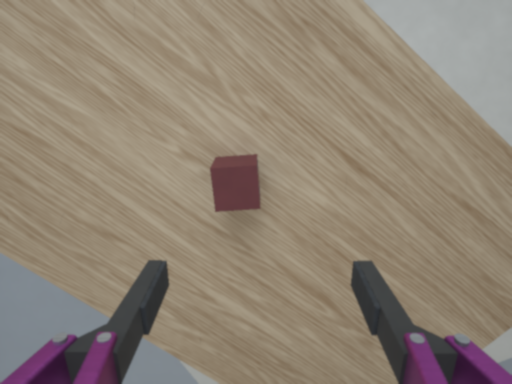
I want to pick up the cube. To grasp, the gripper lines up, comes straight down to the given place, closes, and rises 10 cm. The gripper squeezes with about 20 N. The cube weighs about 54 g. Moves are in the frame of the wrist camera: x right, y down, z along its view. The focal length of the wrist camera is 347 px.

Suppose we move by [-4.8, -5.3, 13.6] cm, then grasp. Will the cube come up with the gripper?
No.

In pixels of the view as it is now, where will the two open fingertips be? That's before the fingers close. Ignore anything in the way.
[152, 178] and [254, 177]

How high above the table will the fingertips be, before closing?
2.1 cm
